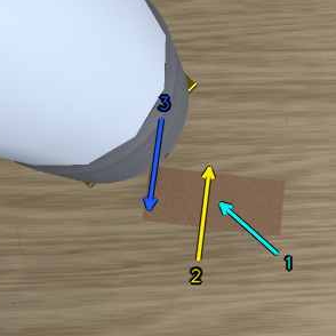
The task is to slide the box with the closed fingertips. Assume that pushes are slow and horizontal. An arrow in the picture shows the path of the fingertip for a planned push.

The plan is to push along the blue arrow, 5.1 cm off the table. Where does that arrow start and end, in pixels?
From (161, 119) to (149, 208)

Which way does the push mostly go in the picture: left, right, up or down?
down

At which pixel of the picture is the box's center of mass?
(216, 202)

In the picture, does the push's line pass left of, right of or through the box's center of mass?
Left of it

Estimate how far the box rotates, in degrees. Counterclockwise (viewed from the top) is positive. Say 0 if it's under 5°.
29
